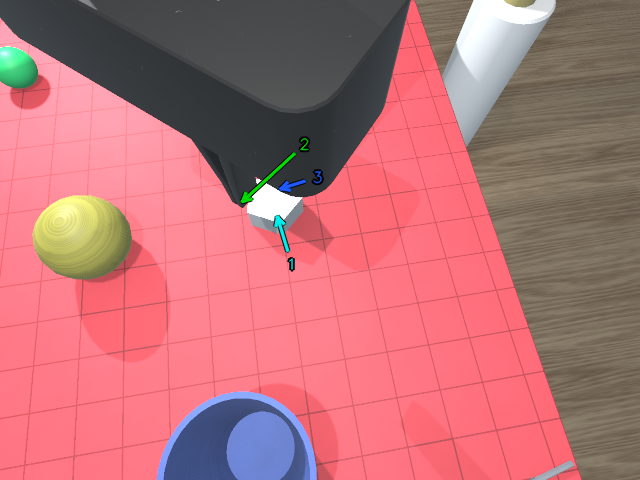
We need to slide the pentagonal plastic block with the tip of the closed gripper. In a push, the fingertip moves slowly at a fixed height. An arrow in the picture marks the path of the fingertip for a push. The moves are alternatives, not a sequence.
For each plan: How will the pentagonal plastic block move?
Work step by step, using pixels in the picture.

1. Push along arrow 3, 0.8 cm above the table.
Center of mass: (274, 204)
Path: (304, 181) to (280, 188)
Looking along the push, its line passes 1.7 cm right of the center of mass.
Pushing on the right turns it counterclockwise.
Answer: It slides, and turns counterclockwise by about 25° (seen from above).

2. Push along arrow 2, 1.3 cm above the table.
Center of mass: (274, 204)
Path: (294, 153) to (242, 201)
Looking along the push, its line passes 2.4 cm right of the center of mass.
Pushing on the right turns it counterclockwise.
Answer: It slides, and turns counterclockwise by about 25° (seen from above).
